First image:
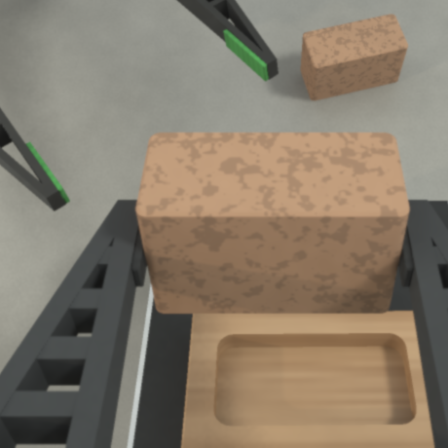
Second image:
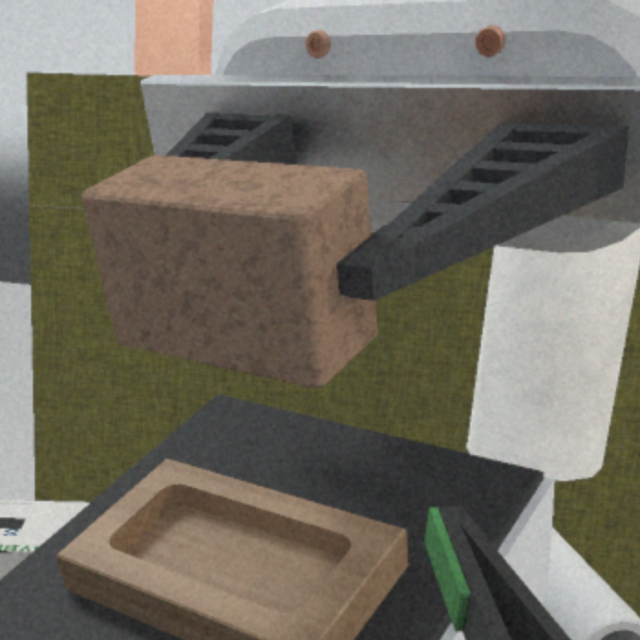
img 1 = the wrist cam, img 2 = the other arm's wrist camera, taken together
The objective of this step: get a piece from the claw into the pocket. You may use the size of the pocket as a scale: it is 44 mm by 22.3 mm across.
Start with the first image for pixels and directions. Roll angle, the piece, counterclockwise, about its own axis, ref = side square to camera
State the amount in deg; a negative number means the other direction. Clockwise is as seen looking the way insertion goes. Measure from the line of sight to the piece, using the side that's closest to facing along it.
0
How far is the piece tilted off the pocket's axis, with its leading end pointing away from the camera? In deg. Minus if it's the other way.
0
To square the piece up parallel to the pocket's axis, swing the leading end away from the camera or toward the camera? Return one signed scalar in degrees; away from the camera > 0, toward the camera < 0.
0
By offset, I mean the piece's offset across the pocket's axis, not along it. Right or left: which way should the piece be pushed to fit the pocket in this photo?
It should be pushed to the right.
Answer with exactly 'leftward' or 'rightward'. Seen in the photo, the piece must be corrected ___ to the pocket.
rightward
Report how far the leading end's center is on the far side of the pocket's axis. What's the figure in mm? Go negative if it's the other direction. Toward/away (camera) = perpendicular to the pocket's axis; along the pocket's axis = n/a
-4
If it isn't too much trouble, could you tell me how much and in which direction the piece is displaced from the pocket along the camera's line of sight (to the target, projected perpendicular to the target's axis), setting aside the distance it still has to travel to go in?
4 mm toward the camera
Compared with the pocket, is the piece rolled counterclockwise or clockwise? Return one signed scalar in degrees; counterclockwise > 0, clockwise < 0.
0
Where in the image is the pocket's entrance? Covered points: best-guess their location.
[313, 377]
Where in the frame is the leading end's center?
[272, 271]
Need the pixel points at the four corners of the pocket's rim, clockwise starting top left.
[217, 334], [404, 332], [419, 424], [212, 426]
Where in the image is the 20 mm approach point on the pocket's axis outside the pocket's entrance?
[317, 328]
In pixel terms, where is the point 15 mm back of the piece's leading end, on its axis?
[272, 216]
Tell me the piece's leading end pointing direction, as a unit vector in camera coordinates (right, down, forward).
[0.00, 0.72, 0.69]
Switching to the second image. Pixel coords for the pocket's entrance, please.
[226, 541]
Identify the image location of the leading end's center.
[242, 339]
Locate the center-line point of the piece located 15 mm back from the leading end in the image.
[228, 251]
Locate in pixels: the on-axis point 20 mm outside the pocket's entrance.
[208, 454]
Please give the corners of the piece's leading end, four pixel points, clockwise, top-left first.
[117, 343], [180, 299], [377, 334], [319, 389]
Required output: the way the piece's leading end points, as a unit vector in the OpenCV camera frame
[0.15, 0.82, 0.55]
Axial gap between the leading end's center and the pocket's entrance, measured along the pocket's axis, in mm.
43 mm
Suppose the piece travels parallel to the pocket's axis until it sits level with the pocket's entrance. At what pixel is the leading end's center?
[275, 545]
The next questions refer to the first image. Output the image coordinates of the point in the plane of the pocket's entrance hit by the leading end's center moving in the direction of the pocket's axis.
[272, 389]
